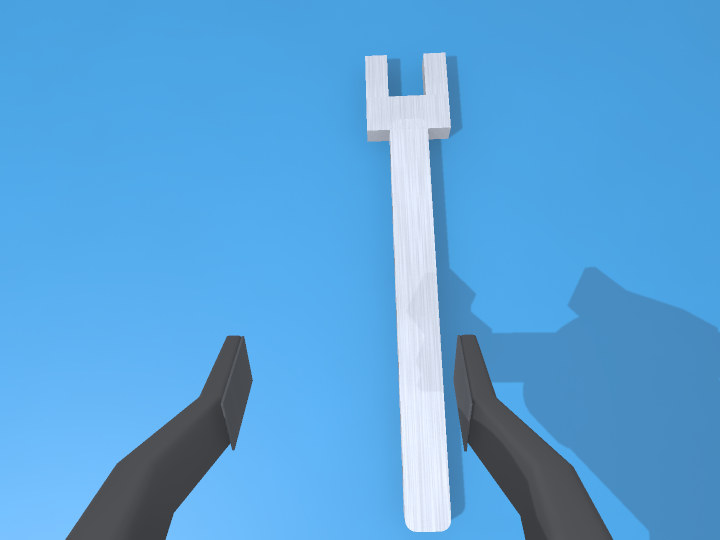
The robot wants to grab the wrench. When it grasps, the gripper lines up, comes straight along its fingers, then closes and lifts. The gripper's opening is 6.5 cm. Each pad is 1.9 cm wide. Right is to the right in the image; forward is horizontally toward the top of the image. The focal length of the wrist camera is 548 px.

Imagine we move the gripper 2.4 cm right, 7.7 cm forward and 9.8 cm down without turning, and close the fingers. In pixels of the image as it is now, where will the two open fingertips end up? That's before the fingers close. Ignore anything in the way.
(346, 232) and (471, 230)

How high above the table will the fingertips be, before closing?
1.1 cm

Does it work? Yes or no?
Yes

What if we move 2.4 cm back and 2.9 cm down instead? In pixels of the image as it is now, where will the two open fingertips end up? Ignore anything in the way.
(264, 434) and (448, 435)

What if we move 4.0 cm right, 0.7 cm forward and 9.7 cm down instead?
(378, 365) and (512, 365)

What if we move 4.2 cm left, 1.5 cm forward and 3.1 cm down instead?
(160, 328) and (330, 327)

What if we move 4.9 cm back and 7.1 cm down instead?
(282, 495) and (439, 497)

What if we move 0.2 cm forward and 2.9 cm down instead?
(267, 361) and (445, 360)

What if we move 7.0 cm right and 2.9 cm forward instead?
(467, 267) and (671, 266)

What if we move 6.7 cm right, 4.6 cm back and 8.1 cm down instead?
(441, 486) and (595, 487)

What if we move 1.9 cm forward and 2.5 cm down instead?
(267, 315) and (444, 314)
